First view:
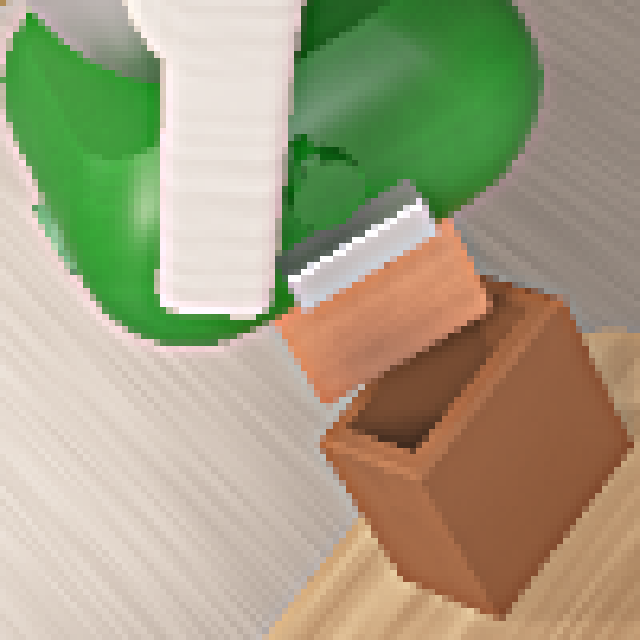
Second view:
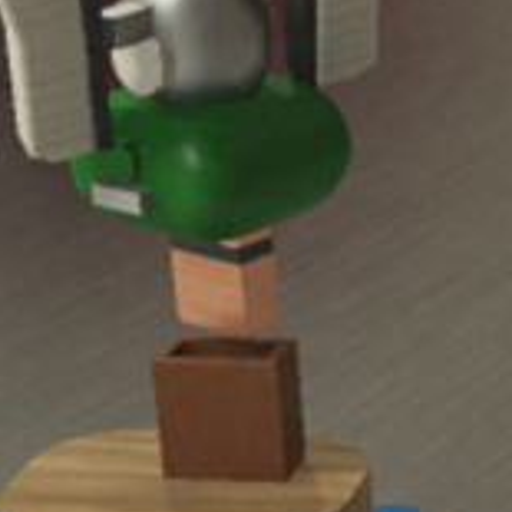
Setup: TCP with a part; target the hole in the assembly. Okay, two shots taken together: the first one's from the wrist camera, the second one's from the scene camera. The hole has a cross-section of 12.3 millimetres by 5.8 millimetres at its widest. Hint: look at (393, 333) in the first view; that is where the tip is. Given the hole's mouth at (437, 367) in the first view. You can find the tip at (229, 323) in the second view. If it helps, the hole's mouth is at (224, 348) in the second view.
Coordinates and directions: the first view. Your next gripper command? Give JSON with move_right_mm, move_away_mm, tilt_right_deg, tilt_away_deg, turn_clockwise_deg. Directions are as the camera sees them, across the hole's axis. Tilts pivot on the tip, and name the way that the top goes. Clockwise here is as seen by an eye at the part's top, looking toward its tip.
{"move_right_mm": 1.4, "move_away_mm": -2.3, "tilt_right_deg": 0, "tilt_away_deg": 1, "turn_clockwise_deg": -30}
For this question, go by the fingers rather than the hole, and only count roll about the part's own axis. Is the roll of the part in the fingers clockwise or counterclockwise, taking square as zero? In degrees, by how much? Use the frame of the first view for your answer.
25° counterclockwise
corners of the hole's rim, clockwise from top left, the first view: (459, 285), (529, 306), (414, 453), (346, 427)
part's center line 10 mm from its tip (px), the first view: (334, 225)
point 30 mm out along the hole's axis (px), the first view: (240, 3)
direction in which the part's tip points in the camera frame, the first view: [0.42, 0.55, 0.72]
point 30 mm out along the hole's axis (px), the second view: (201, 100)
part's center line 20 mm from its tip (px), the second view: (212, 161)
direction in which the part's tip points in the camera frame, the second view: [0.08, 0.90, 0.42]
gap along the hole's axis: 2 mm
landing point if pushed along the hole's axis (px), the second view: (231, 341)
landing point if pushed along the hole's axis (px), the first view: (406, 356)
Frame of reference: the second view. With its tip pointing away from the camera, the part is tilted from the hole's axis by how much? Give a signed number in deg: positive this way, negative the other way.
1
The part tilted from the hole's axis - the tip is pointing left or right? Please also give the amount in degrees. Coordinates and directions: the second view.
1° right
